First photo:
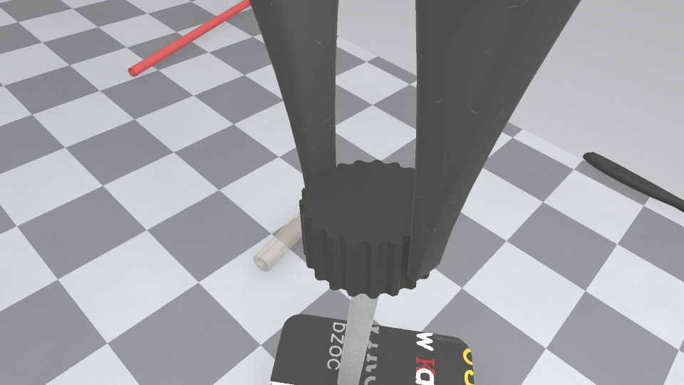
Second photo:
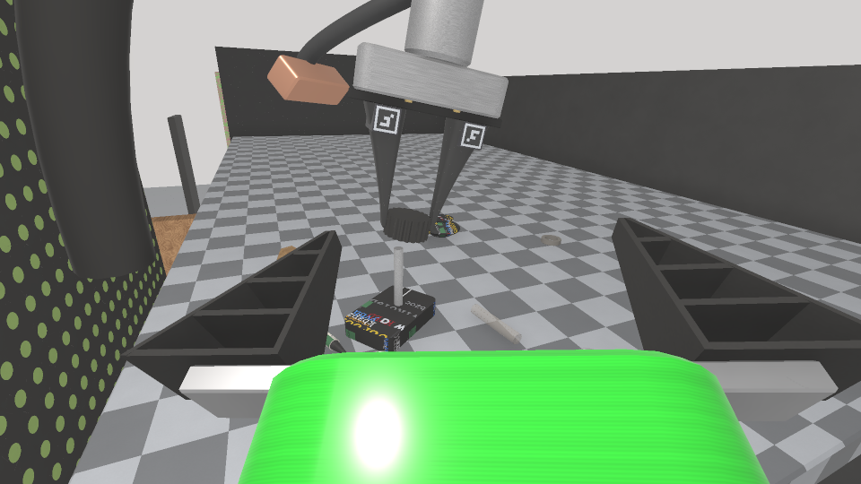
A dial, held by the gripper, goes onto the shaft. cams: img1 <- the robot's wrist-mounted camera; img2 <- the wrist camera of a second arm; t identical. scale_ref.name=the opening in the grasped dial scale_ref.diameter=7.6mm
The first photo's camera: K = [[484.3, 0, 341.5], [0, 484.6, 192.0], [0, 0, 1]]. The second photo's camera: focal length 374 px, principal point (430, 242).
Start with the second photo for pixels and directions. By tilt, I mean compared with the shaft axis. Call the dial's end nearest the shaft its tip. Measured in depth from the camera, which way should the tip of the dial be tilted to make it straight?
Away from the camera
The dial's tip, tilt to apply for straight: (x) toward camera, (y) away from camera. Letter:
y
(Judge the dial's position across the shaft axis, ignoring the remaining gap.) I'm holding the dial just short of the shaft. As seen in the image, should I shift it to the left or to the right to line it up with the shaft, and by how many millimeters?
To the left, 5.5 mm
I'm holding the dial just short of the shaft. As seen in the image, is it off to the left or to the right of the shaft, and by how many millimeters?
To the right, 5.5 mm
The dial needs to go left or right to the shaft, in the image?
Left
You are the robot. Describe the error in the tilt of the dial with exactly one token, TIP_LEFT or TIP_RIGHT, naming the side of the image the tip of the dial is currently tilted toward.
TIP_LEFT
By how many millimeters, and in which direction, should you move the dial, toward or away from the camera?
3.1 mm away from the camera
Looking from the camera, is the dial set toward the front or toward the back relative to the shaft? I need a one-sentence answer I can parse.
It is set toward the front.
